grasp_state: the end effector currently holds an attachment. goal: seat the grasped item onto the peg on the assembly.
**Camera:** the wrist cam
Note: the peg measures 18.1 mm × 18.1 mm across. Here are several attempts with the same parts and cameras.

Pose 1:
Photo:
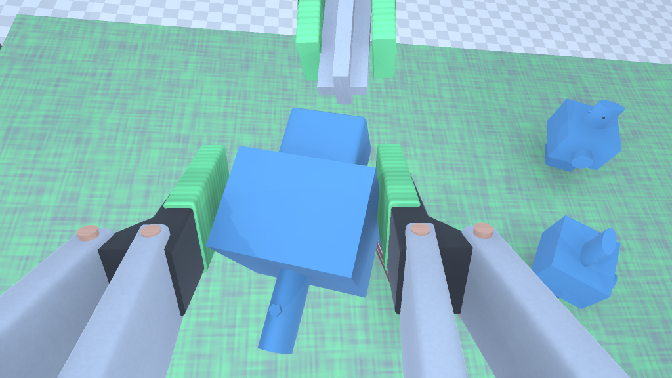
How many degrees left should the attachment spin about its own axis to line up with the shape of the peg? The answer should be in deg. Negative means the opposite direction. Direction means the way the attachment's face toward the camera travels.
-3
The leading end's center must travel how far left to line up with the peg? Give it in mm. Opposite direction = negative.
-2.2
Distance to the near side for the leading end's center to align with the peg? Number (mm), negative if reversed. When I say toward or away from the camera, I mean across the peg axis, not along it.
5.9
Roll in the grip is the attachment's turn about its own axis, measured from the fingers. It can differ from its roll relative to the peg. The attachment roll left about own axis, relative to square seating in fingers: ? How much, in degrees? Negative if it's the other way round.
9
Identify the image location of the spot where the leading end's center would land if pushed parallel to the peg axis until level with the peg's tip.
[336, 99]
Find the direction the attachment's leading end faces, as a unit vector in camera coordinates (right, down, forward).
[0.23, -0.92, 0.31]

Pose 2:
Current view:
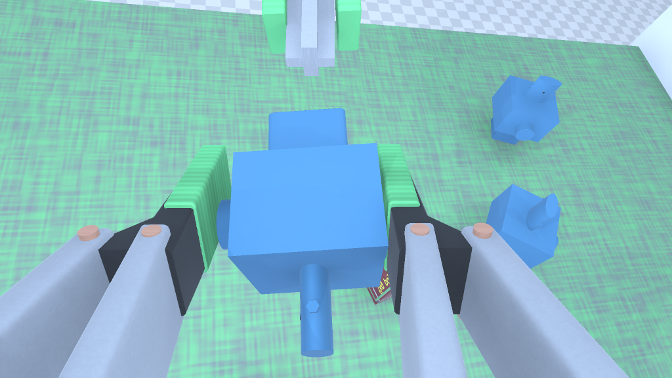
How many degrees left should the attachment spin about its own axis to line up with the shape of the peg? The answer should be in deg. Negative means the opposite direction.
-2
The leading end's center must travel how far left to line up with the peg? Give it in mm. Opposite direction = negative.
0.2
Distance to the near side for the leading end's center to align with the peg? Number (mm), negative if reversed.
8.7
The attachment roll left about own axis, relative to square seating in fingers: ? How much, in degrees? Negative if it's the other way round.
2
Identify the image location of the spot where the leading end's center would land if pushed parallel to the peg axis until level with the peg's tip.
[310, 75]
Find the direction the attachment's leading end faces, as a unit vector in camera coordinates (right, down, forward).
[-0.06, -0.90, 0.44]

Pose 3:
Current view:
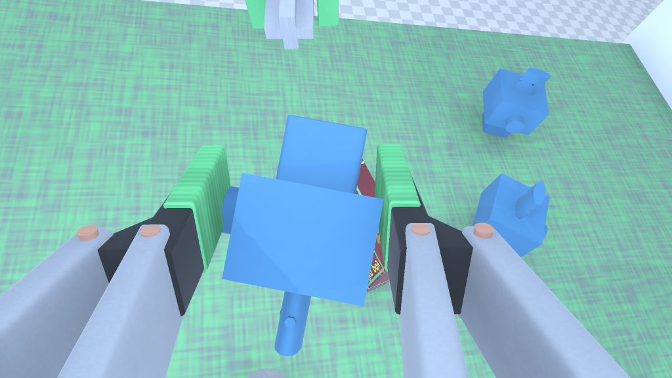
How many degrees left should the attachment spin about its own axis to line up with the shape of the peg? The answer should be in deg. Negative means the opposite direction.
0
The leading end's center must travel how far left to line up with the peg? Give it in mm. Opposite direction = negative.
15.1
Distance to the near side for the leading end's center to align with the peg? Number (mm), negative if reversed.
1.7
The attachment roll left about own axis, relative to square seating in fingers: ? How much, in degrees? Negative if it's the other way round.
2
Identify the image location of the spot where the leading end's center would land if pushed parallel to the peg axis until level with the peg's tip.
[329, 38]
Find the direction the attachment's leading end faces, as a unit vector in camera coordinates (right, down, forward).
[0.18, -0.98, 0.01]
